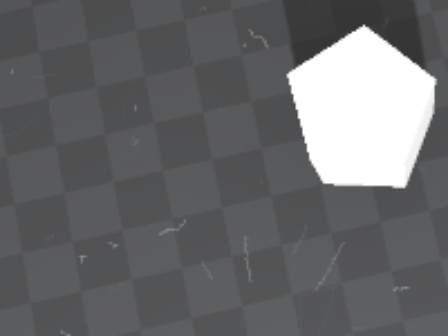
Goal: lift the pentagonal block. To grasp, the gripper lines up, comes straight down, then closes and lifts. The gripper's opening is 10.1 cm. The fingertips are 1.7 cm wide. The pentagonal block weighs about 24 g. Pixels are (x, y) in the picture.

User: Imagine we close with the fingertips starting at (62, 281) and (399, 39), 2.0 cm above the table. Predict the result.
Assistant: It's held firmly, and lifts cleanly.
